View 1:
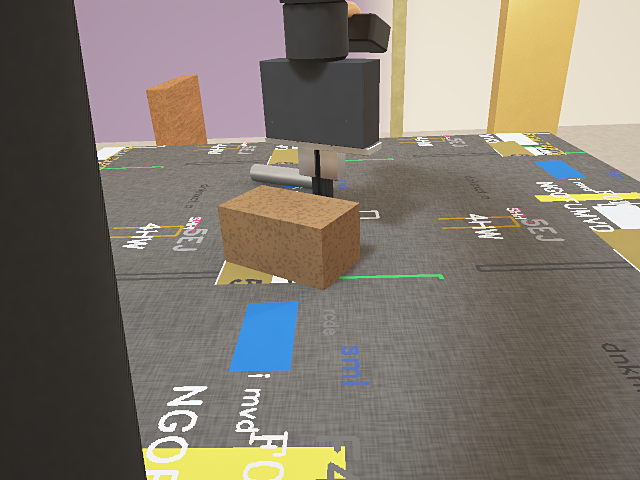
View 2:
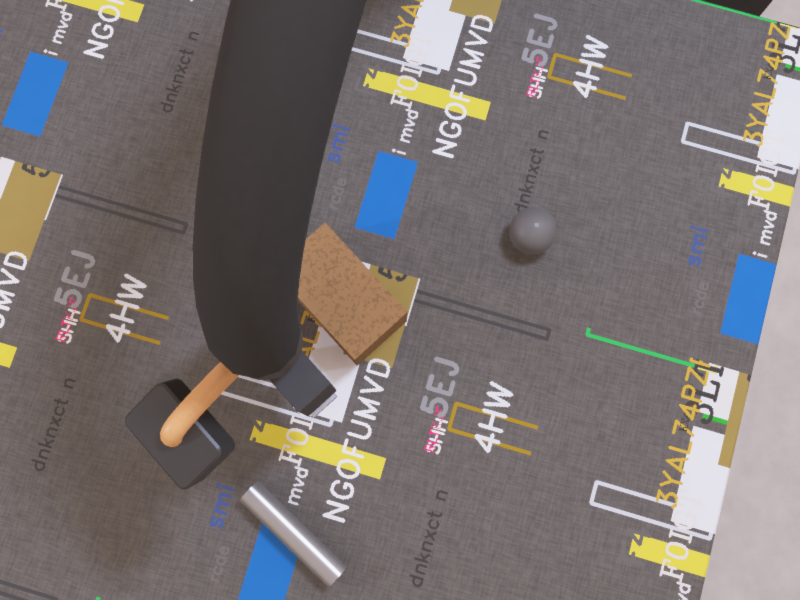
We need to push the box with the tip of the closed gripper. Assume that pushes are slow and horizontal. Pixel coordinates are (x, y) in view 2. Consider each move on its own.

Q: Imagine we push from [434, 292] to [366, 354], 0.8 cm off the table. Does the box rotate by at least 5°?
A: Yes.

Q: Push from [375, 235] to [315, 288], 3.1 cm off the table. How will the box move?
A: It slides, and turns counterclockwise by about 30° (seen from above).

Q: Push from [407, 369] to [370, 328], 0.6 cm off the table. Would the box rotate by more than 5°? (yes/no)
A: no

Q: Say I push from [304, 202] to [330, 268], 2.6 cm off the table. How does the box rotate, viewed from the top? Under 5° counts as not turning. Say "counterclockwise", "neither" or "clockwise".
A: neither

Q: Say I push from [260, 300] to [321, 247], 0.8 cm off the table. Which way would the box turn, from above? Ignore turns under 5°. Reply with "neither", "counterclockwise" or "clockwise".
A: clockwise

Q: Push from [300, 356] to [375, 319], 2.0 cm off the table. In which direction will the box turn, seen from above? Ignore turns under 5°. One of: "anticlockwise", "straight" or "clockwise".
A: anticlockwise

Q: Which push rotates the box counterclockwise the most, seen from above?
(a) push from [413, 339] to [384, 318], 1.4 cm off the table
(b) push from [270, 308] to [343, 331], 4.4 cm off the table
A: (b)
